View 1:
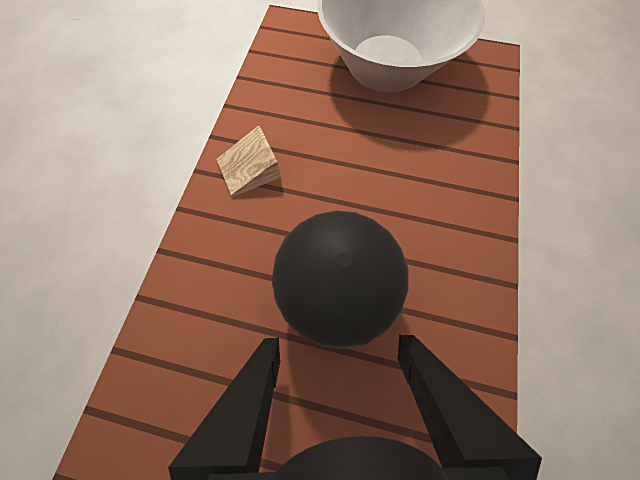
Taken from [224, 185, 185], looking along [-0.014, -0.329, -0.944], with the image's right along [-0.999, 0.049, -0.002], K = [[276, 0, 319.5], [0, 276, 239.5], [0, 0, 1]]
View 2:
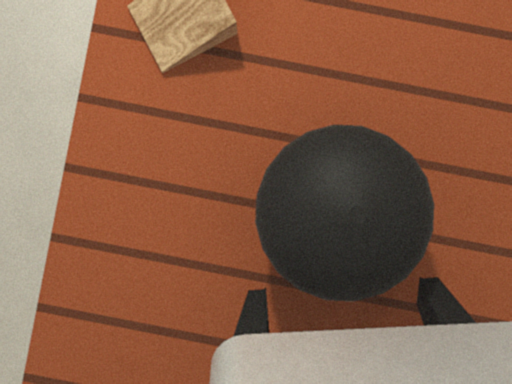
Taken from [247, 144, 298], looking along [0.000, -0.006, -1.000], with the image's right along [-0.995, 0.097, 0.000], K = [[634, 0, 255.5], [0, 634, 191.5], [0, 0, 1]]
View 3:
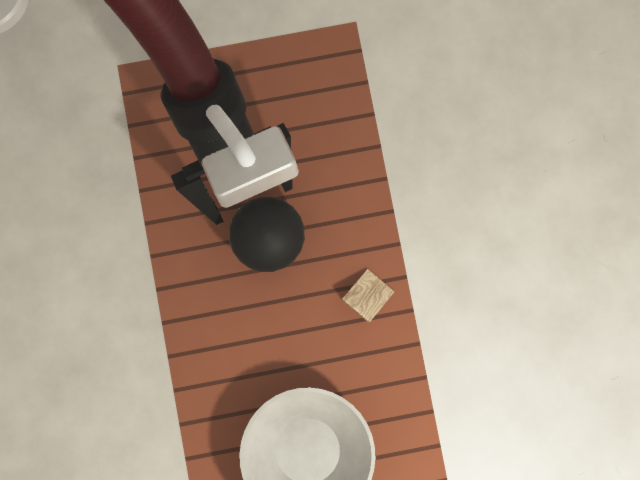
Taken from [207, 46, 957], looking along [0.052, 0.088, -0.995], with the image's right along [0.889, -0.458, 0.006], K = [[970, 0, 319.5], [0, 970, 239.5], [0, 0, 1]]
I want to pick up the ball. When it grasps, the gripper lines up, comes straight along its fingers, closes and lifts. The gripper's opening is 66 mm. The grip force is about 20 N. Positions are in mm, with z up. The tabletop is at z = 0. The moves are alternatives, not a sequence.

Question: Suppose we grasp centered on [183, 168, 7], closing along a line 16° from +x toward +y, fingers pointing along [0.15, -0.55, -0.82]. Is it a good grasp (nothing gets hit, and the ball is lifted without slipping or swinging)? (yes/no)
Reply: no

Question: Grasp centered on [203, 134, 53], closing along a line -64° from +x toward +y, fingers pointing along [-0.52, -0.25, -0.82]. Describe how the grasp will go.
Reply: A finger hits the ball on the way in.
